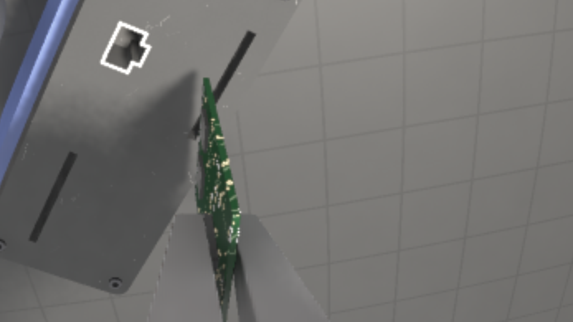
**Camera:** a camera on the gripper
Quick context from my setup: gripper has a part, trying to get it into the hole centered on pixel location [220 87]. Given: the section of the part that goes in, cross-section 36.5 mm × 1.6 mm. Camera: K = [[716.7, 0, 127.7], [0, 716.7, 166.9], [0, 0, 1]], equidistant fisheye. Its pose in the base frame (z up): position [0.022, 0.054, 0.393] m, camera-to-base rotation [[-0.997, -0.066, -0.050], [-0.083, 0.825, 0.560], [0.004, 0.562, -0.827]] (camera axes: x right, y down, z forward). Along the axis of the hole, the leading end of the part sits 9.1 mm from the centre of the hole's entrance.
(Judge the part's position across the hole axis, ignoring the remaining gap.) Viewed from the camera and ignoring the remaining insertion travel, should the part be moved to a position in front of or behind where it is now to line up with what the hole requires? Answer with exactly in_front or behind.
in_front
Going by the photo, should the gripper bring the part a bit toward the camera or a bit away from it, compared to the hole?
A bit toward the camera, 9.1 mm.
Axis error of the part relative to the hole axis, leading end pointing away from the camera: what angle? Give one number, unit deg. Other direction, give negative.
+2
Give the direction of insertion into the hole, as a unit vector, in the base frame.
[0.00, 0.00, -1.00]
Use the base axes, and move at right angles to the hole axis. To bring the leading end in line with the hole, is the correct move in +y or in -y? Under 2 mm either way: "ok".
-y
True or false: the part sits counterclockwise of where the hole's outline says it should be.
True.
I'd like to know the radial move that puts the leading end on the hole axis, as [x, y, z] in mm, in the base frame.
[-4.8, -11.2, 0.0]
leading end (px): (201, 136)
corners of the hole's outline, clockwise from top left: (247, 30), (256, 34), (195, 140), (186, 137)
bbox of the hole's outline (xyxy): [186, 30, 256, 140]
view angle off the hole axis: 29 deg
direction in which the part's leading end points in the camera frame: [0.00, -0.53, 0.85]
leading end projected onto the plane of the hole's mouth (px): (198, 120)
